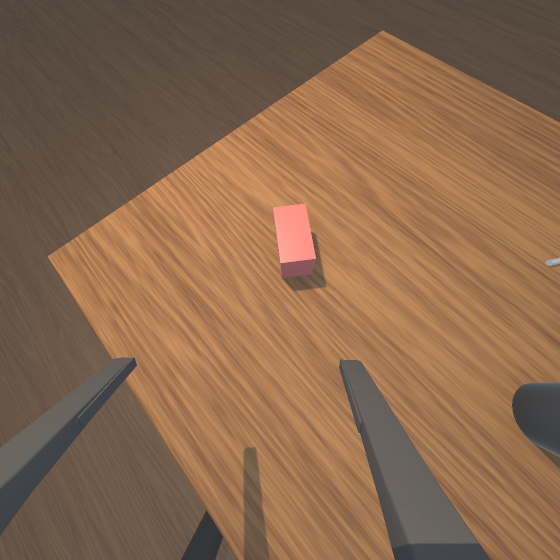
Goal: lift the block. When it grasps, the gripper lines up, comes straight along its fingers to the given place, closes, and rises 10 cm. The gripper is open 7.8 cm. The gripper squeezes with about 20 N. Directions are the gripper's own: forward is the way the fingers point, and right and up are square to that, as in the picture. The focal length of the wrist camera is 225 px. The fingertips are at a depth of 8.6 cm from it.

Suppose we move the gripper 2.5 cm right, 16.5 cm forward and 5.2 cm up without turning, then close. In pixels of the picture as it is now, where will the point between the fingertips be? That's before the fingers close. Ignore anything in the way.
(293, 200)

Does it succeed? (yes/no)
no

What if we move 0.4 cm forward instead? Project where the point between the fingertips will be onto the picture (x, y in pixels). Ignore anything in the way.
(238, 354)

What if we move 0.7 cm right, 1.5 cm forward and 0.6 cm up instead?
(258, 325)

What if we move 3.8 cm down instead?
(243, 430)

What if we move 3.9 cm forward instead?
(251, 311)
